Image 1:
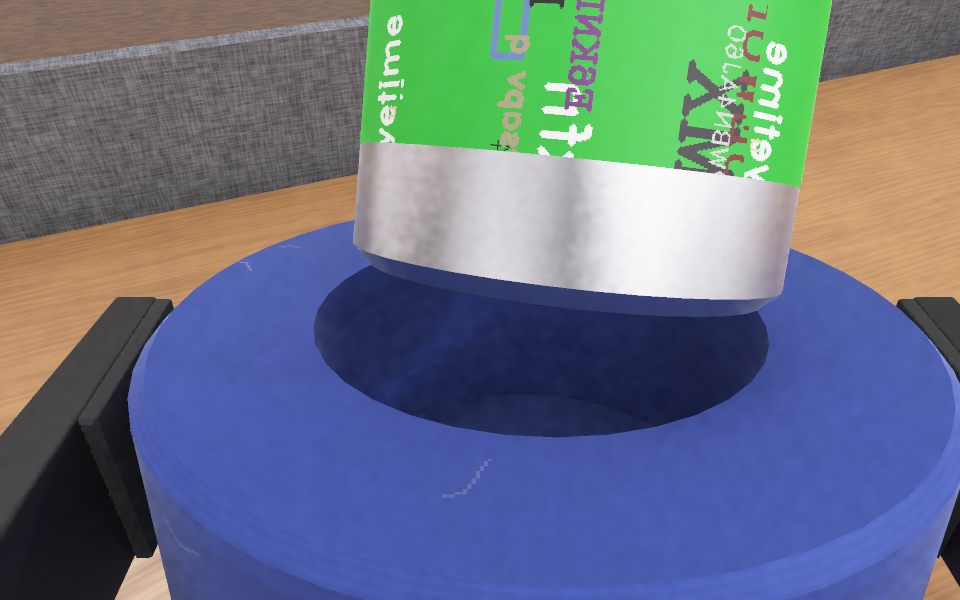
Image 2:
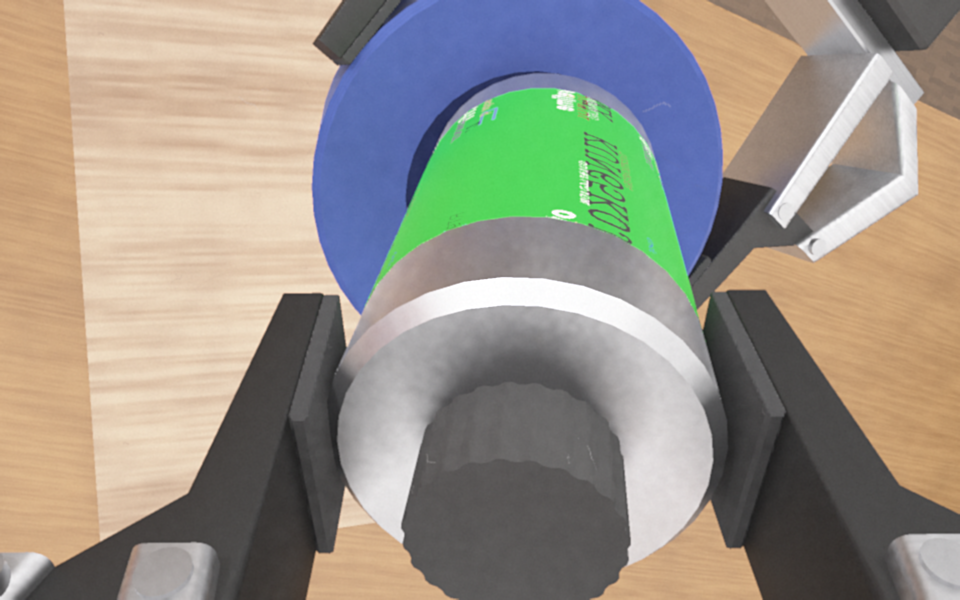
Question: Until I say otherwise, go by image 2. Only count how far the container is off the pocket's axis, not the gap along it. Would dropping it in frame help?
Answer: Yes
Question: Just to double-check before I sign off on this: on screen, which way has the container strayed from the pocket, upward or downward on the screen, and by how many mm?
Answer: Upward, 5 mm
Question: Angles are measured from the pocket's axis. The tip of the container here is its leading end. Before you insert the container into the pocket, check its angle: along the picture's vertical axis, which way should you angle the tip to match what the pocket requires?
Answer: Down
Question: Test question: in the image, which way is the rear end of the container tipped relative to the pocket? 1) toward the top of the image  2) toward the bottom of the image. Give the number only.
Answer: 2
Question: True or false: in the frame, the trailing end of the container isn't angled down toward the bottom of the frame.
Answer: False
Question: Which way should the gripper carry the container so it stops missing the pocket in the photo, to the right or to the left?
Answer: It should carry it to the left.
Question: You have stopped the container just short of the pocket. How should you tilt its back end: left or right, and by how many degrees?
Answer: Right, 14.8°
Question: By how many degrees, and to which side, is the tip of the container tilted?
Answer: 14.8° to the right
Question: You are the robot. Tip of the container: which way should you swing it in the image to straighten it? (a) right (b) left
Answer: b
